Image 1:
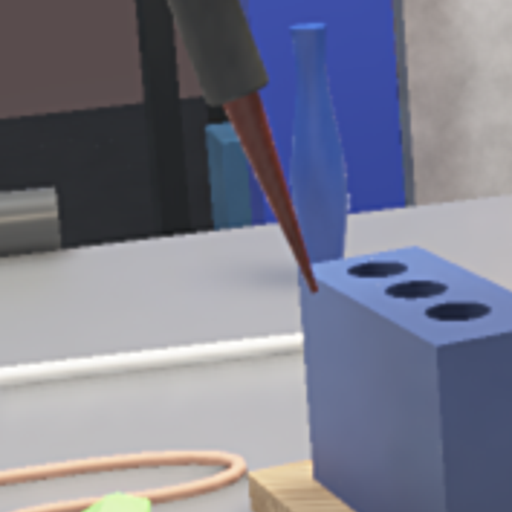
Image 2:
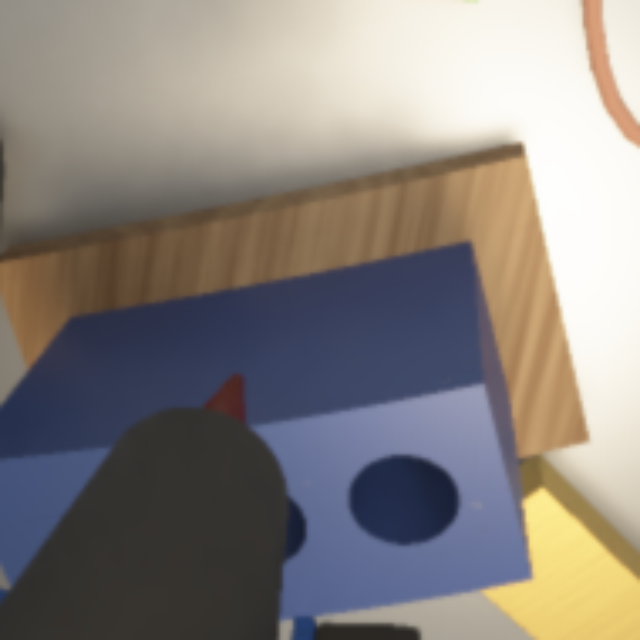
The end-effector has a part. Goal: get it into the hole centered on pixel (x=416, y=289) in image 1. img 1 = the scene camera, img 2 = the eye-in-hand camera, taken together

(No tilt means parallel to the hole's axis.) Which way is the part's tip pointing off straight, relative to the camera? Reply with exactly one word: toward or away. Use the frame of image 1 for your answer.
toward
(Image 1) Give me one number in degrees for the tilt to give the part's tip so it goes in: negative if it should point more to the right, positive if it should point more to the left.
+17°
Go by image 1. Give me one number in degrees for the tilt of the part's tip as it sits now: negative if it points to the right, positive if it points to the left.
-17°
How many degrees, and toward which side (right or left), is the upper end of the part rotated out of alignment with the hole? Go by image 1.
17° to the left
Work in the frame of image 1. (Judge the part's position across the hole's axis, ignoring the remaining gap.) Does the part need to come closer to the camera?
No.
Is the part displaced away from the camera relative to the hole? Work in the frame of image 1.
No
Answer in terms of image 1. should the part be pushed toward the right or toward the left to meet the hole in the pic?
toward the right
